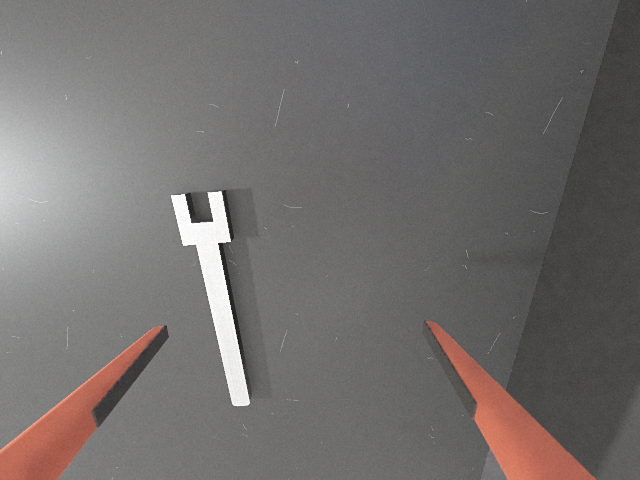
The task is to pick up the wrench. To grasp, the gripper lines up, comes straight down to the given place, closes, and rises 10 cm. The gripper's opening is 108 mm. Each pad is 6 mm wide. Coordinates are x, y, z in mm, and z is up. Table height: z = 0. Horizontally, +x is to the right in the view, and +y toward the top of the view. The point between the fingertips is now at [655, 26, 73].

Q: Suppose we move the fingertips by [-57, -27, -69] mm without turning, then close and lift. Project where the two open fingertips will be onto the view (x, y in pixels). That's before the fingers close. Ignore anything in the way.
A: [140, 302] and [299, 300]

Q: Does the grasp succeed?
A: Yes.

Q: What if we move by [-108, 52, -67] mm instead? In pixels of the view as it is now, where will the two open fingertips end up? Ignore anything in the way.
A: [24, 187] and [209, 184]

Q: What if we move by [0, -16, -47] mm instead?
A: [211, 305] and [392, 302]

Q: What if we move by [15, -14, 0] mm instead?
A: [207, 358] and [452, 353]

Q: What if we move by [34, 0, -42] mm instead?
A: [264, 284] and [455, 281]

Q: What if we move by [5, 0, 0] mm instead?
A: [179, 330] and [433, 326]

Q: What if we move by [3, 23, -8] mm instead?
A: [175, 272] and [429, 268]

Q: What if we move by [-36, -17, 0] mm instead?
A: [92, 363] and [338, 359]

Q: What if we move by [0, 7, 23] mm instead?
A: [130, 355] and [449, 349]
